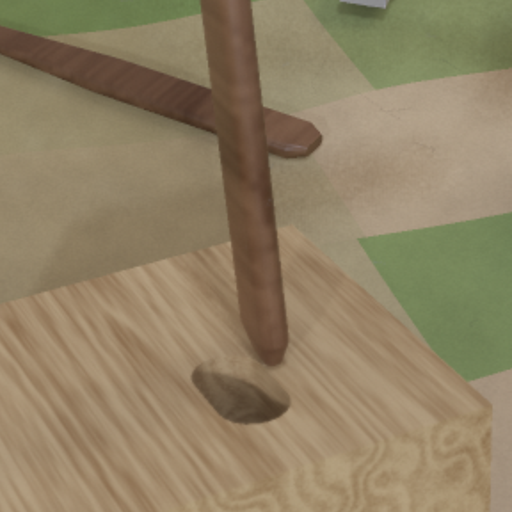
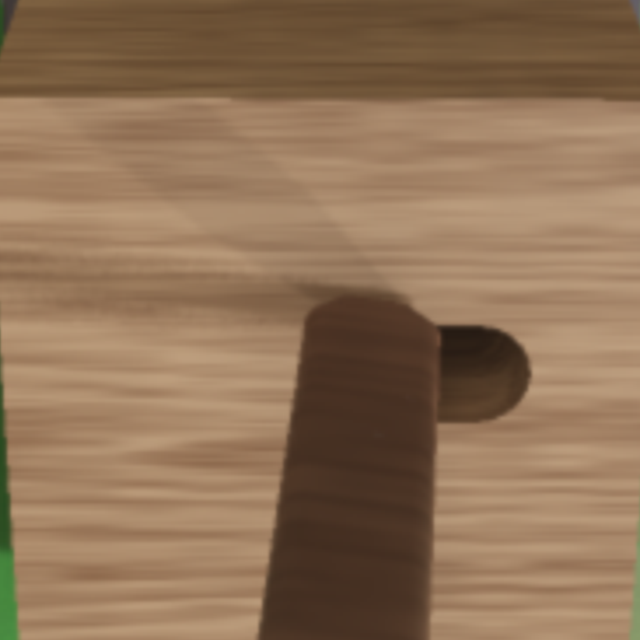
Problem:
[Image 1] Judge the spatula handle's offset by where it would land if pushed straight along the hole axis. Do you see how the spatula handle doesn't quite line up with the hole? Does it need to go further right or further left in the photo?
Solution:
It needs to go further left.

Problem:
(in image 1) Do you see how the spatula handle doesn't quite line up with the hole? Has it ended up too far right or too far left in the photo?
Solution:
It's ended up too far right.

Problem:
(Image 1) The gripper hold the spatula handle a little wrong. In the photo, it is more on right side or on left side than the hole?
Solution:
Right side

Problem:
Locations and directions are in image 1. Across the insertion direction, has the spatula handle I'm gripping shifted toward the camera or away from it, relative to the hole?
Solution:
It has shifted away from the camera.

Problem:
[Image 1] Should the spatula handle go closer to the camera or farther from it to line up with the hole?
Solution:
Closer

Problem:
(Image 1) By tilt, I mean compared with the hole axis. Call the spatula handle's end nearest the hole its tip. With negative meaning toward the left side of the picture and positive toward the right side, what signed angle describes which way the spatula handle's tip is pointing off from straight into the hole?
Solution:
+3°

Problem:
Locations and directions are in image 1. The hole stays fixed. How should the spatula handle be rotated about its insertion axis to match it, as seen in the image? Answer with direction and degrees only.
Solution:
counterclockwise 7 degrees

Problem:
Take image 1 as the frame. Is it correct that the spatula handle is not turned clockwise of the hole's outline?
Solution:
No

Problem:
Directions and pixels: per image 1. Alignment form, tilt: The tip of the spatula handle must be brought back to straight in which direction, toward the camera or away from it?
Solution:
The tip must be brought back 3° away from the camera.

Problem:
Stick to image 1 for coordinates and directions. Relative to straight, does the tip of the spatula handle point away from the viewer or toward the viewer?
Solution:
toward

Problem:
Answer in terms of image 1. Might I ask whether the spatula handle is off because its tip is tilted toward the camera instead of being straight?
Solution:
Yes
